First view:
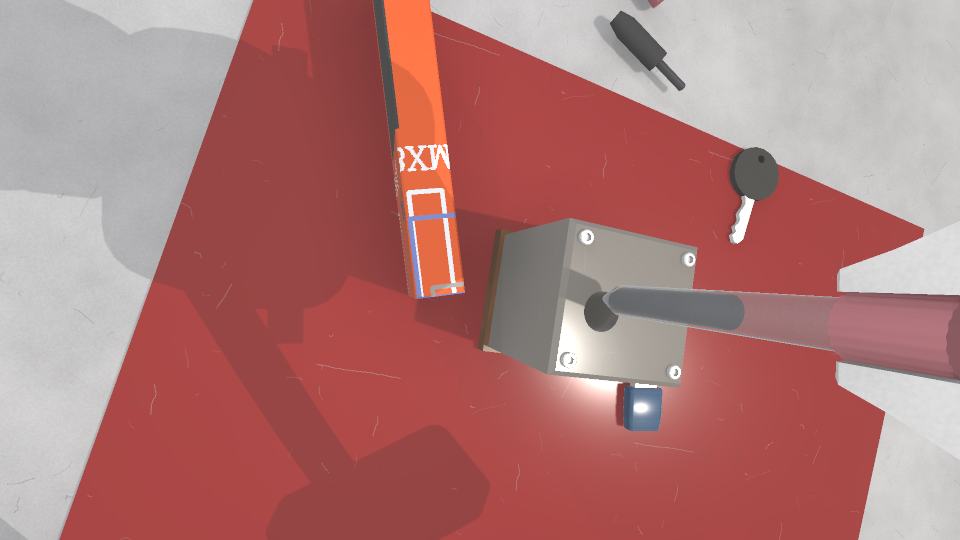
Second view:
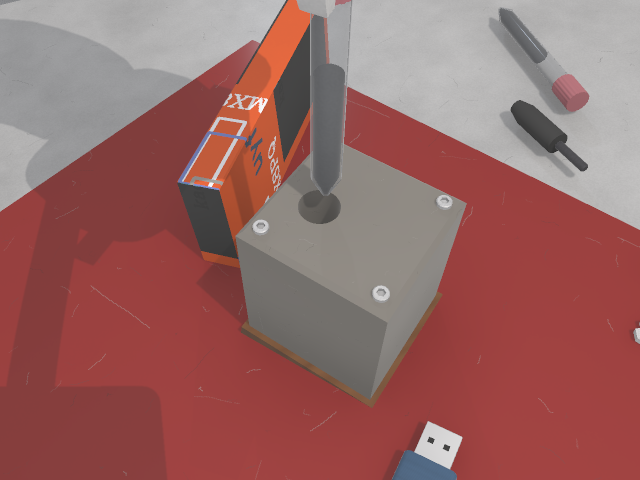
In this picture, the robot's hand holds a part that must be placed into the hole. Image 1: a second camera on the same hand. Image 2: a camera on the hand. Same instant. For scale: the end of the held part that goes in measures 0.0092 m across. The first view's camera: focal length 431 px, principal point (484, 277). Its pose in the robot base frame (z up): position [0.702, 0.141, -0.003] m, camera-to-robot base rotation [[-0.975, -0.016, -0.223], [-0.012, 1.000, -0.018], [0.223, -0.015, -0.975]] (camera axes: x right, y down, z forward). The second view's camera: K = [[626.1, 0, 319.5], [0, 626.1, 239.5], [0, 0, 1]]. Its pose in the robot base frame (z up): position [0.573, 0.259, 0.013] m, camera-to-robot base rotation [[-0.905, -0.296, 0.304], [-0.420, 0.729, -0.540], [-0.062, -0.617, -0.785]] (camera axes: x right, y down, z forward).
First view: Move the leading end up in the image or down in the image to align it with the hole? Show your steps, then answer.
Leading end at (605, 298), hole at (601, 311)
Gap along the axis ≈ 1.8 mm
Pushed straight in, it lands at (602, 298)
Its miss has a component of 13.2 px up in the image
Scale that way ≈ 3.11 px/mm
Offset = 13.2 / 3.11 = 4.2 mm
=> Down

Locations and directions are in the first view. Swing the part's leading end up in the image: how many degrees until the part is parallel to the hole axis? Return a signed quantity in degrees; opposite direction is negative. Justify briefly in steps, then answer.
Leading end at (605, 298)
50 mm back along its center line: (745, 314)
If it were straight, that would be at (745, 309)
The difference has a component of 4.2 px down in the image
At about 4.81 px/mm, that's 4.2 / 4.81 = 0.9 mm
Its rear end leans asin(0.9 / 50) = 1° that way, so its leading end points up in the image
=> -1

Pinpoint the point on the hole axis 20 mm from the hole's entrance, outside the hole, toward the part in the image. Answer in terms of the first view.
(643, 317)

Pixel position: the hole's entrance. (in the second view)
(319, 206)

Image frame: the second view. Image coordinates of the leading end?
(325, 193)

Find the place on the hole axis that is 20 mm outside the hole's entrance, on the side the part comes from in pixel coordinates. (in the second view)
(320, 162)

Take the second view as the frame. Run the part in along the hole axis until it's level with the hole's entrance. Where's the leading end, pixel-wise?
(325, 197)

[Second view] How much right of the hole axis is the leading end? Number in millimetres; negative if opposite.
1.8

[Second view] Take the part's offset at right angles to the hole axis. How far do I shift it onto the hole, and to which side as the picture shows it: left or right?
1.8 mm to the left

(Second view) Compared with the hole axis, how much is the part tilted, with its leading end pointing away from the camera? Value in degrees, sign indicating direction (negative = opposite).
1
